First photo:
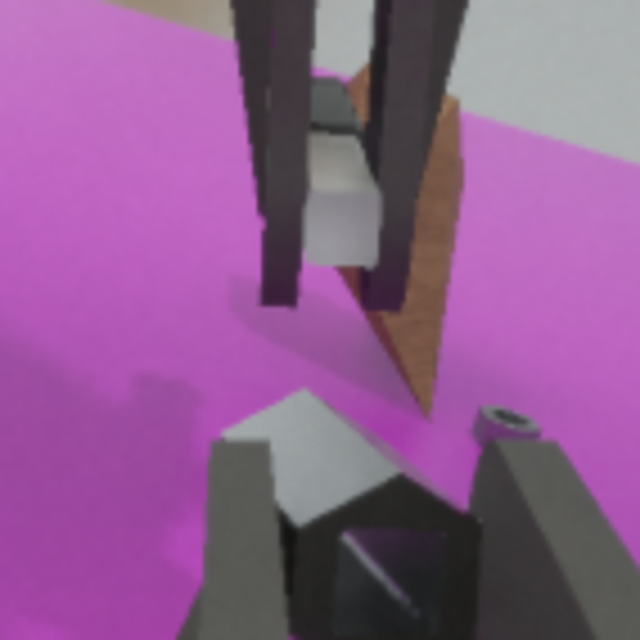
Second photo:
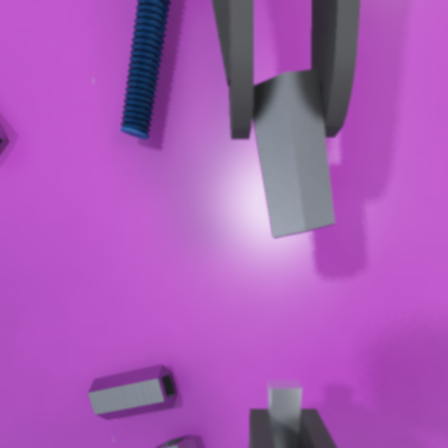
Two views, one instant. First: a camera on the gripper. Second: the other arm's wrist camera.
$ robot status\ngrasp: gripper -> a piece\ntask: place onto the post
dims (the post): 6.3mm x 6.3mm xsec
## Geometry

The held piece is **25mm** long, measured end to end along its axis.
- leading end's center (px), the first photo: (296, 480)
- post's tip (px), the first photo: (342, 229)
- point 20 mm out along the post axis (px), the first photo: (354, 275)
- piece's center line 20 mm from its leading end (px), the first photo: (369, 561)
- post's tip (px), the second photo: (284, 384)
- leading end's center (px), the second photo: (302, 231)
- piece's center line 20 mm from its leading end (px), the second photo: (285, 113)
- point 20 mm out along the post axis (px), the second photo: (288, 275)
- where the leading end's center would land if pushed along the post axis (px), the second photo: (295, 369)
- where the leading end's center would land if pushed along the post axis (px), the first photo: (290, 382)
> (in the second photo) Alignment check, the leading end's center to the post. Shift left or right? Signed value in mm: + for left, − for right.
2
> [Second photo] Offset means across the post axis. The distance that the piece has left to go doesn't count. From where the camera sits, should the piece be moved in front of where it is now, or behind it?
in front
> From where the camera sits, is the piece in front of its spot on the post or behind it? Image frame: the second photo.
behind
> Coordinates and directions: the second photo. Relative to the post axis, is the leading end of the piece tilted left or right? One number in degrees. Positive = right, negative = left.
11.7
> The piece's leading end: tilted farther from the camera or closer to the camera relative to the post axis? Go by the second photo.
farther
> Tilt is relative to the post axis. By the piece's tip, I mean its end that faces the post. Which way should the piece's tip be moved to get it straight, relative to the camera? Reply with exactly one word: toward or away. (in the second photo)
toward
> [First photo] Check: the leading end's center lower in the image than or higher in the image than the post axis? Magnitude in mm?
lower, 14 mm
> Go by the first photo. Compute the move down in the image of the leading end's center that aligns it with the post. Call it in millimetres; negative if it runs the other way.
-14
